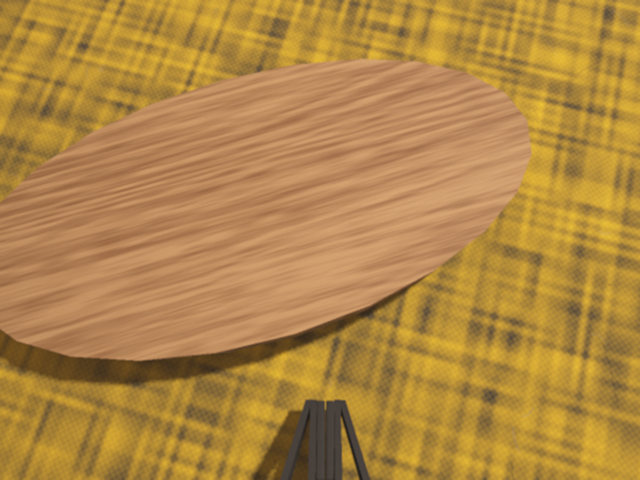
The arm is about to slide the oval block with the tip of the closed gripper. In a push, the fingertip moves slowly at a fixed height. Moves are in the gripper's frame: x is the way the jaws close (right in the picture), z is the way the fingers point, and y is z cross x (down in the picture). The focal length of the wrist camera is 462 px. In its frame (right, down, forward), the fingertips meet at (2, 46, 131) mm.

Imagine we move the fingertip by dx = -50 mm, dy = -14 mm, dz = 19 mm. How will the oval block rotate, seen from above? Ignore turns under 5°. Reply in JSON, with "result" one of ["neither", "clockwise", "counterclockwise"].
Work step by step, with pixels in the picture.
The push goes from (325, 403) to (156, 317).
In the picture, it goes mostly left.
The center of mass is at (260, 207).
The push's line passes below the center of mass.
Pushing left, below the center of mass, turns it clockwise.
Answer: {"result": "clockwise"}
